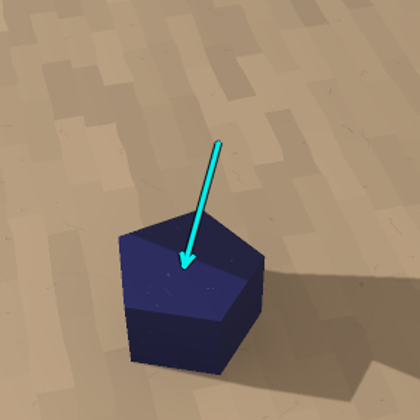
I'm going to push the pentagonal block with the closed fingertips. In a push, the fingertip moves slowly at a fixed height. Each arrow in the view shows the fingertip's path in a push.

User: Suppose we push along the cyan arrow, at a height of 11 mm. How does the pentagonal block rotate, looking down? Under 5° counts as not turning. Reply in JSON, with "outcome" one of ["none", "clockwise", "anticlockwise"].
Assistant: {"outcome": "none"}
